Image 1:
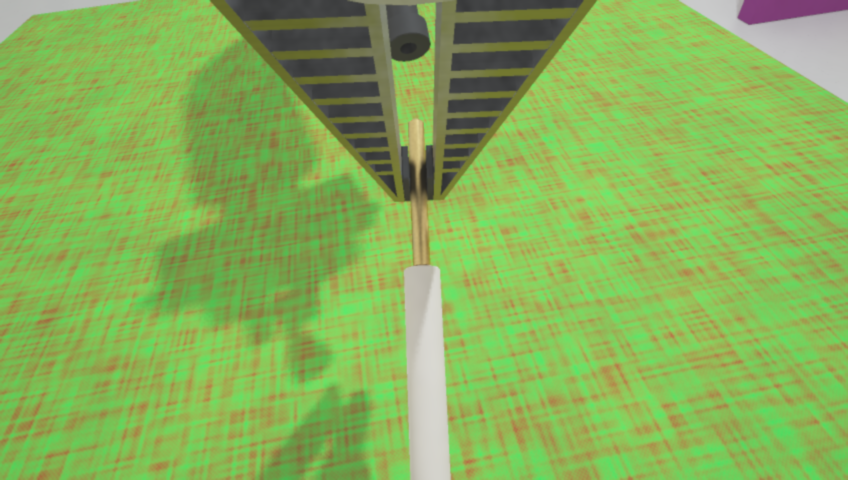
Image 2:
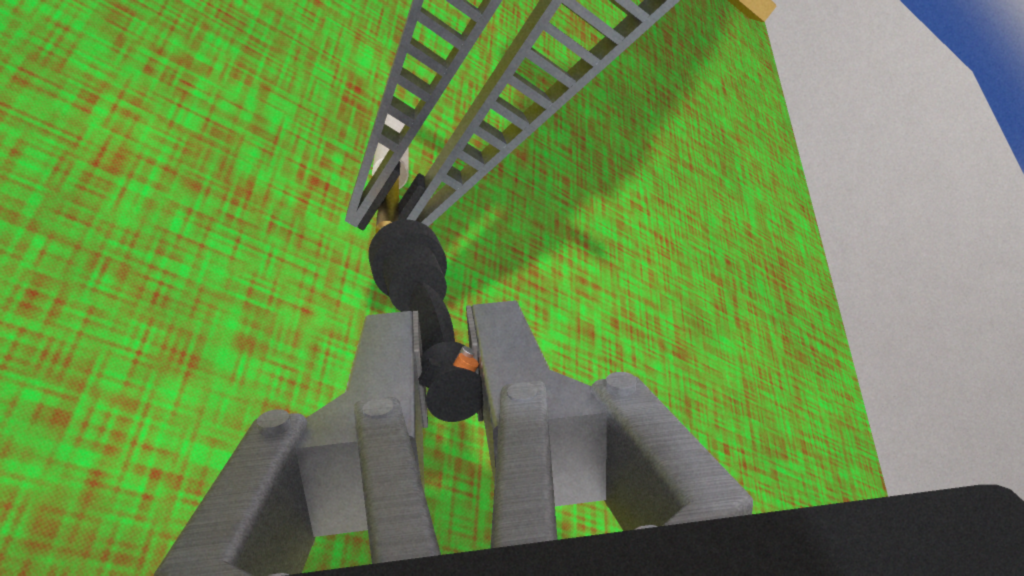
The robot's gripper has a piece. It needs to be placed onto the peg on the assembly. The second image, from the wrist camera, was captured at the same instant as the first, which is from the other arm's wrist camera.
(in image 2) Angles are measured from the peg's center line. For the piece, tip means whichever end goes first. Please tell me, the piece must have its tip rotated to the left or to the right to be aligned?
To the right.
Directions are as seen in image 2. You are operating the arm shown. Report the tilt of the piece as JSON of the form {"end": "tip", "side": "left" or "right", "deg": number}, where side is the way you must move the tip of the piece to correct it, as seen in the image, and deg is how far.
{"end": "tip", "side": "right", "deg": 8}
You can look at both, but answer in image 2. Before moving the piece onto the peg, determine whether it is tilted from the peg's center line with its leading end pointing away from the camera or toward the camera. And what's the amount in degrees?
toward, 1°
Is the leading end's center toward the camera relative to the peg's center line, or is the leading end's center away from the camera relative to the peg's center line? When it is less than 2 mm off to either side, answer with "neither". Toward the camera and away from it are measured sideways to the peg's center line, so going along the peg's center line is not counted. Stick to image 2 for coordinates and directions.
toward
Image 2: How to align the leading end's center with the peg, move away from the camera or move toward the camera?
away
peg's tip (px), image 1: [415, 121]
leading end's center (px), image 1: [408, 48]
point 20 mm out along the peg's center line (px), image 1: [413, 76]
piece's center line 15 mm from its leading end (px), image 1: [402, 14]
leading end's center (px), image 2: [404, 252]
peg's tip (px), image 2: [386, 232]
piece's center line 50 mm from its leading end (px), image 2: [442, 357]
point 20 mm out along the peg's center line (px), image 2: [384, 260]
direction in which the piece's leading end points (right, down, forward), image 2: [-0.27, -0.43, 0.86]
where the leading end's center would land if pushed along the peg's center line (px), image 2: [404, 215]
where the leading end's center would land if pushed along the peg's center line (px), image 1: [410, 112]
